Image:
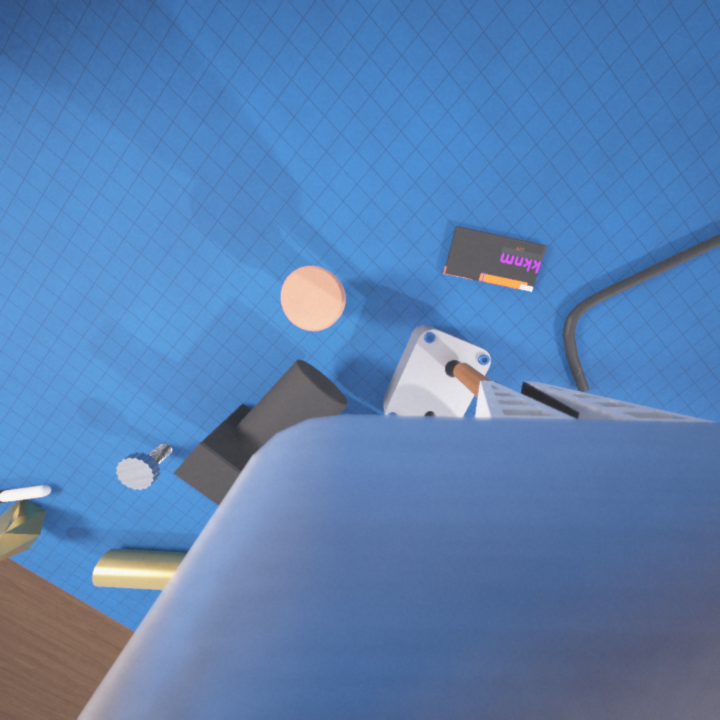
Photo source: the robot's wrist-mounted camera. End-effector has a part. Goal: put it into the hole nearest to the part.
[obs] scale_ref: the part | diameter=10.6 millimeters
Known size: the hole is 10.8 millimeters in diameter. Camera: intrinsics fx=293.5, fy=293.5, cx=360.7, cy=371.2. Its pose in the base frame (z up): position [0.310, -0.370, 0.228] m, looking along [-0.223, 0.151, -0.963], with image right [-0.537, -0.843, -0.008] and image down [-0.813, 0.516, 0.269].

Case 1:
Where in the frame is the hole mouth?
[454, 368]

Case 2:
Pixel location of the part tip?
[462, 370]

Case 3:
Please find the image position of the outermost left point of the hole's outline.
[445, 368]

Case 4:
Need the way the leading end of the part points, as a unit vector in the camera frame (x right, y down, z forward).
[0.01, -0.27, 0.96]

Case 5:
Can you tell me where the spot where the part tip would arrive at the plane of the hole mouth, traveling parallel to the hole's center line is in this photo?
[459, 368]

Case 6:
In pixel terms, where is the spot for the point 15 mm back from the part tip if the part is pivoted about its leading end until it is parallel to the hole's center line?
[471, 378]

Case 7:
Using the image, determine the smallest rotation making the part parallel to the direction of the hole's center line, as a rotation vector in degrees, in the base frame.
[0, 0, 0]

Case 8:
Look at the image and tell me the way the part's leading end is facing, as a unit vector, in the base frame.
[0.00, 0.00, -1.00]
